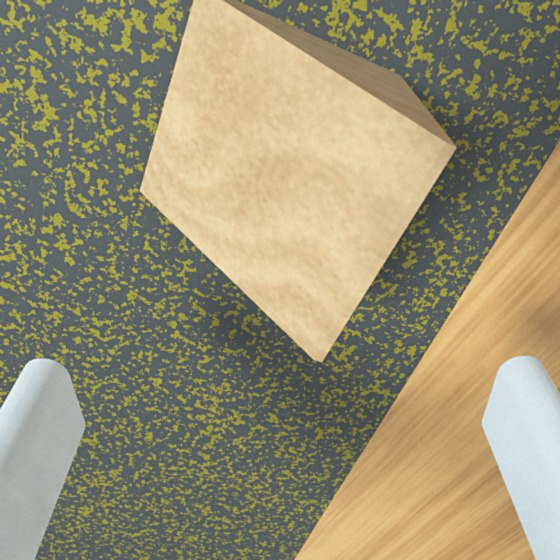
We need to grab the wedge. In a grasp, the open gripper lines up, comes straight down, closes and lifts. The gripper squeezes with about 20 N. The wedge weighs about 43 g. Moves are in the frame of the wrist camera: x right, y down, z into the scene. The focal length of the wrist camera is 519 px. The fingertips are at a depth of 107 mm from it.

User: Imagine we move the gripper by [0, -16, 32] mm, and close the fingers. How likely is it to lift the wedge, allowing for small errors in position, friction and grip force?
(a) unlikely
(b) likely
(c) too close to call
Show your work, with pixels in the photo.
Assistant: Open fingertips: [125, 310] and [442, 308]
Their height above the table: 22 mm
Way in: clear.
The fingers overlap it by 27 mm from their tips.
They meet a corner or a slope.
That's too steep for friction to hold.
Answer: a
